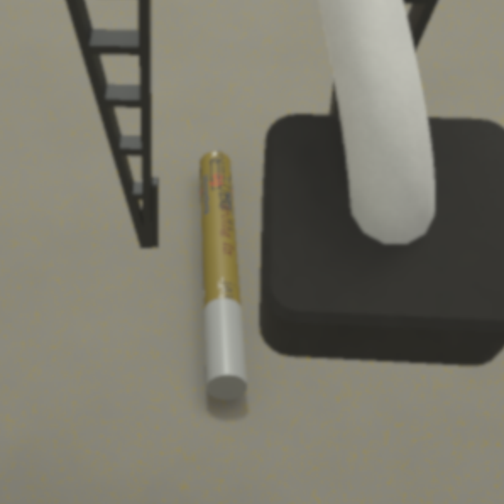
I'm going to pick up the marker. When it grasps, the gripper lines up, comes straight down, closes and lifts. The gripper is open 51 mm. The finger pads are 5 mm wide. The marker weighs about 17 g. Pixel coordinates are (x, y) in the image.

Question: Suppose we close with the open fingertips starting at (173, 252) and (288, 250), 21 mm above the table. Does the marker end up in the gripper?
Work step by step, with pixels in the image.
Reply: Way in: clear.
Between the pads: nothing. They close 4 mm short of it.
Answer: No
